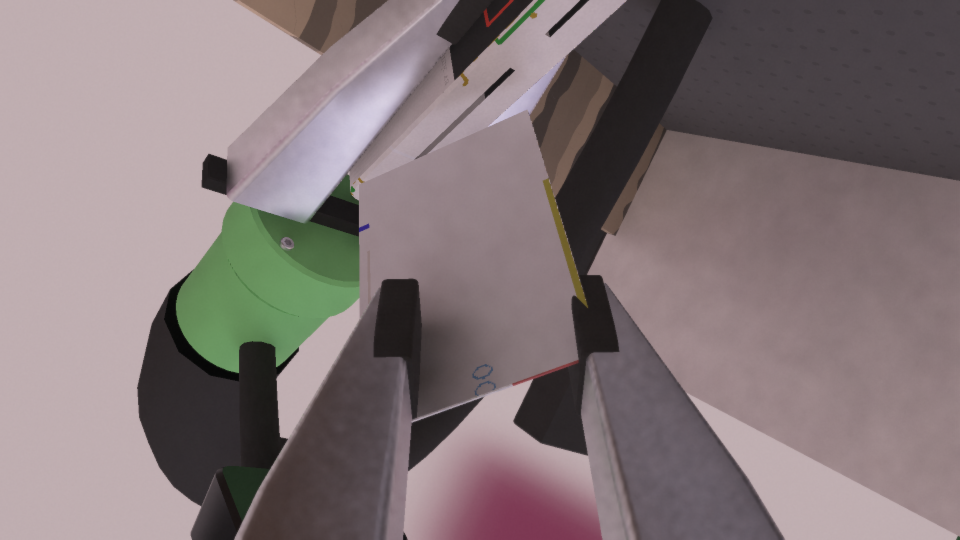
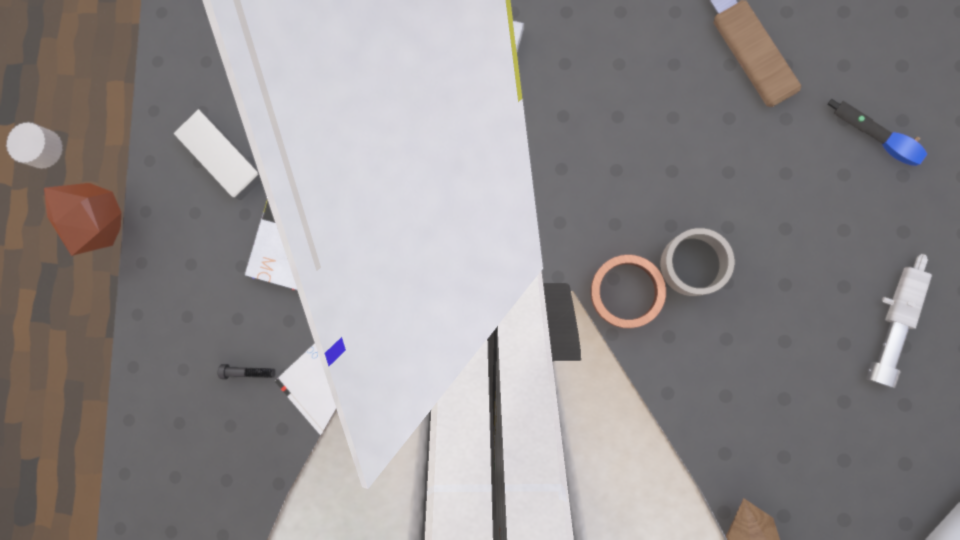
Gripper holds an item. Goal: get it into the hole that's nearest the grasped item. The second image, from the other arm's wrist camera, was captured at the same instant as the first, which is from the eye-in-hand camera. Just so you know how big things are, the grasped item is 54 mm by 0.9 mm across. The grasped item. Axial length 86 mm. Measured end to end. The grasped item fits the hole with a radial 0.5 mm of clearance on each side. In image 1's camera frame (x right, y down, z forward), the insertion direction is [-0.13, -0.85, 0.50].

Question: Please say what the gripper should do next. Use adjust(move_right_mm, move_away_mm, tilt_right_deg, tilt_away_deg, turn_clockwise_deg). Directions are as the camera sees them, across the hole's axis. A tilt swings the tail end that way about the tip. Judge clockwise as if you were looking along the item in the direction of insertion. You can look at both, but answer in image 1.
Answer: adjust(3.6, 2.1, -1, 14, -28)
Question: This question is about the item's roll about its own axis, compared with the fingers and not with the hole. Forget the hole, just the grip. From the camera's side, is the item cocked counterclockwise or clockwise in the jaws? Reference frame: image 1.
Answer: counterclockwise
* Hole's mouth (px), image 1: x=451, y=127
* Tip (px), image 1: x=441, y=148
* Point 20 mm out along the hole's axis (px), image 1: x=458, y=181
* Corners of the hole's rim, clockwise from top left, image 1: x=396, y=176, x=509, y=68, x=514, y=71, x=401, y=178
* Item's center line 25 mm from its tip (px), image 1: x=449, y=204
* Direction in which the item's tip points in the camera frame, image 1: [-0.12, -0.71, 0.69]
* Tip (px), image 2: x=469, y=358
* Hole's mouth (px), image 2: x=494, y=393
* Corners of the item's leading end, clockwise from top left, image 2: x=535, y=272, x=539, y=273, x=374, y=482, x=369, y=480
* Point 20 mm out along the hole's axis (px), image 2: x=497, y=302
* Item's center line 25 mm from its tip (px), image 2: x=440, y=210
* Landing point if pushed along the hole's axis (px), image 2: x=469, y=398
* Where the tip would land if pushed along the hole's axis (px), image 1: x=438, y=124
